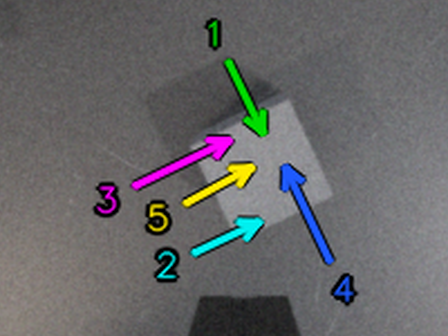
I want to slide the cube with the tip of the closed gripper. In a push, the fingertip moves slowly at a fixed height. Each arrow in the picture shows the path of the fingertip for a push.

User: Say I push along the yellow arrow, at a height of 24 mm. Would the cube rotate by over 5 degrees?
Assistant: No
